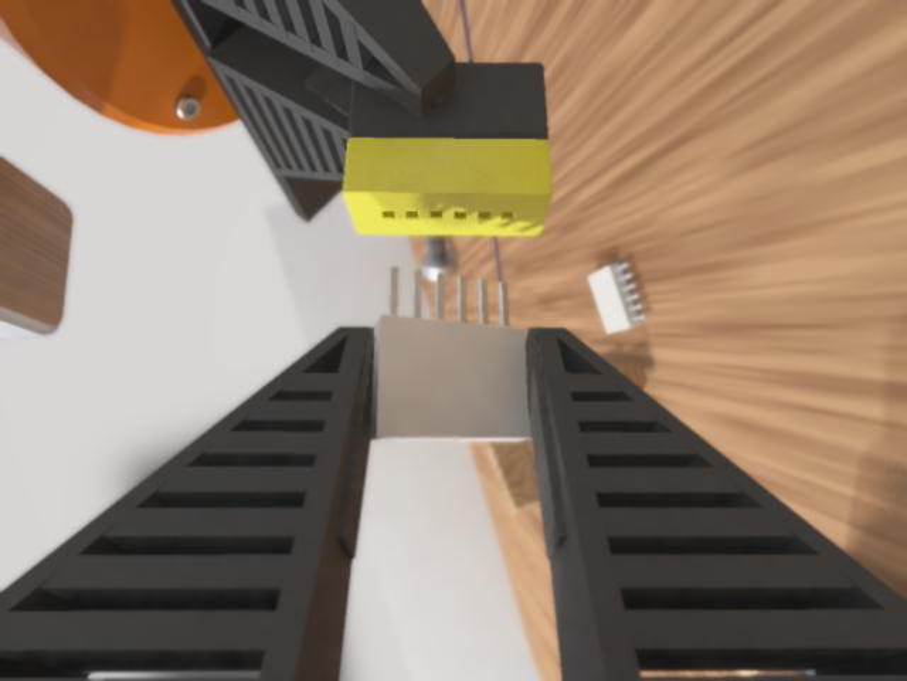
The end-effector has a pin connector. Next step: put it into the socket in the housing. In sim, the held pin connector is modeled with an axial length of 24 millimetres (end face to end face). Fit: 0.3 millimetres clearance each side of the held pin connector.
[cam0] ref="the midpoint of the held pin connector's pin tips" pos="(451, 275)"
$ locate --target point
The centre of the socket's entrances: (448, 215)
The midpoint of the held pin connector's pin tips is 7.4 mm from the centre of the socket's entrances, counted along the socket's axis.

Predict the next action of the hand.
Roll the pin connector 20° anticlockwise, as seen from its rear end. Shift the pin connector 4.7 mm nearer to the camera. Then guide it straight in.
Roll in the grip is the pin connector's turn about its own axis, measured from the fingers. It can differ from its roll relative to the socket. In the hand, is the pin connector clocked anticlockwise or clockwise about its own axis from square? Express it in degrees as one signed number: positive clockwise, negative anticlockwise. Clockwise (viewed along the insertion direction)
20
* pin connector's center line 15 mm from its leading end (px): (452, 373)
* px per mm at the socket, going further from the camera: 3.7
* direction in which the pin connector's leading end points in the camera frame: [-0.02, -0.96, 0.28]
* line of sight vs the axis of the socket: 58°
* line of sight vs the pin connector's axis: 67°
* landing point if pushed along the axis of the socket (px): (451, 232)
